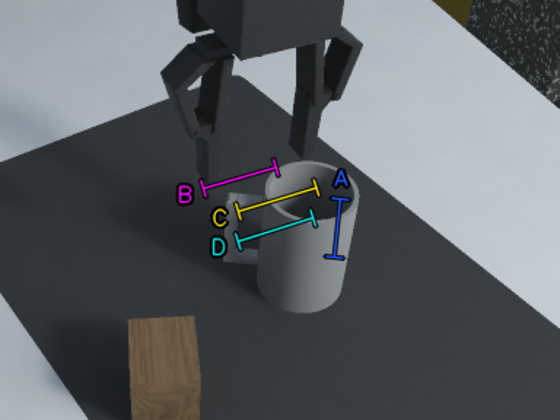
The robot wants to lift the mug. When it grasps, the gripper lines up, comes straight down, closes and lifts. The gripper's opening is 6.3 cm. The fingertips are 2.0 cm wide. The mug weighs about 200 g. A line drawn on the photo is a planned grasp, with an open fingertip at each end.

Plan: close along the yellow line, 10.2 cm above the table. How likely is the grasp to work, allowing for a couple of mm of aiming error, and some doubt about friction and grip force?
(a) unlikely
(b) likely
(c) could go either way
a
